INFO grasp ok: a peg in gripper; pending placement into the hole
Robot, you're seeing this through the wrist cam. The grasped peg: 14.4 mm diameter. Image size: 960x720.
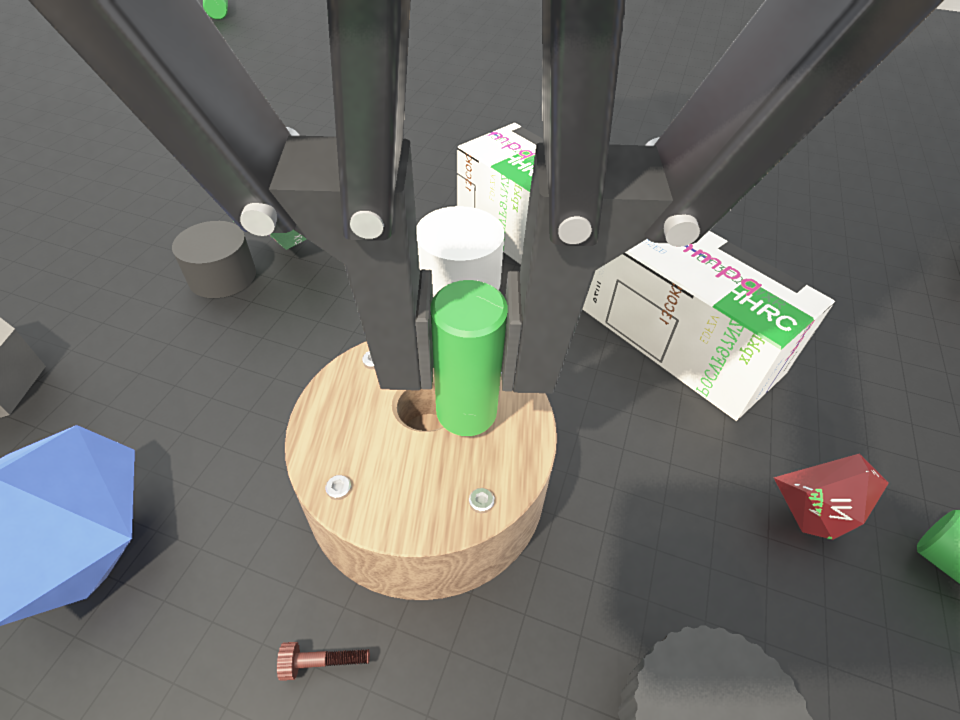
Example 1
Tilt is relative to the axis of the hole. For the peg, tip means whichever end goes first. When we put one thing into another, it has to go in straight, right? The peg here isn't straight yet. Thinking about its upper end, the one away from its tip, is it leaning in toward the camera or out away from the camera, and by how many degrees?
In toward the camera, 4 degrees.

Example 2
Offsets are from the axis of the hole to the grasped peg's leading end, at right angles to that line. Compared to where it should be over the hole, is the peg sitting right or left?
right

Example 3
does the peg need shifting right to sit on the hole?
no

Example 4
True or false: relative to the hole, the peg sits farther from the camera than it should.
False

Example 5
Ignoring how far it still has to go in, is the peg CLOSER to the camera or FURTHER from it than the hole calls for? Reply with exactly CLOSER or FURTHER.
CLOSER
